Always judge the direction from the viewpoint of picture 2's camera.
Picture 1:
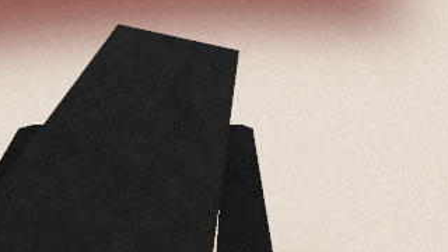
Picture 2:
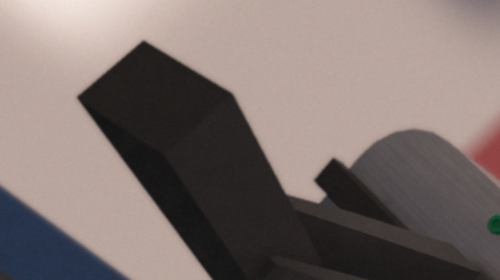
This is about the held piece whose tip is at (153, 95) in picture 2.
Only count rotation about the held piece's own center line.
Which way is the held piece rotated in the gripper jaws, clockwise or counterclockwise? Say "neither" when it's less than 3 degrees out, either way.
counterclockwise
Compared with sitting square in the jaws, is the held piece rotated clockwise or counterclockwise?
counterclockwise
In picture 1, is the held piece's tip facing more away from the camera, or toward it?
away
